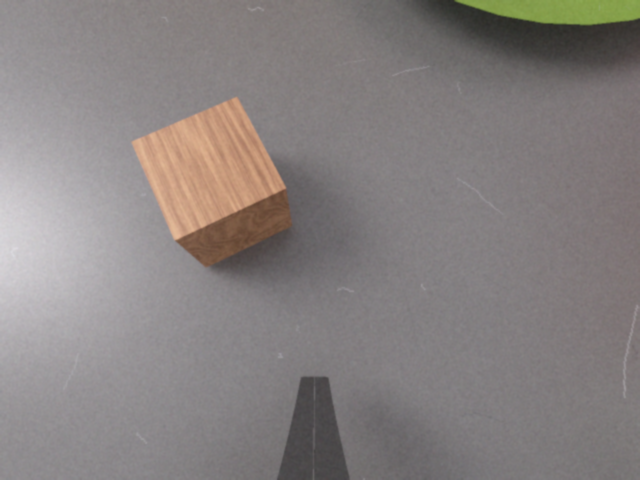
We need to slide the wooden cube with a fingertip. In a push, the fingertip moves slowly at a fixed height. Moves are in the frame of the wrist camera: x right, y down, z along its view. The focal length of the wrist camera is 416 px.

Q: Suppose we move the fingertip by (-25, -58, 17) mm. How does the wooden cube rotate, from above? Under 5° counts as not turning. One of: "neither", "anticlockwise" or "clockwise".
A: anticlockwise

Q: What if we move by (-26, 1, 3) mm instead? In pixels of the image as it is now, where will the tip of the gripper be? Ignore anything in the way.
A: (232, 382)
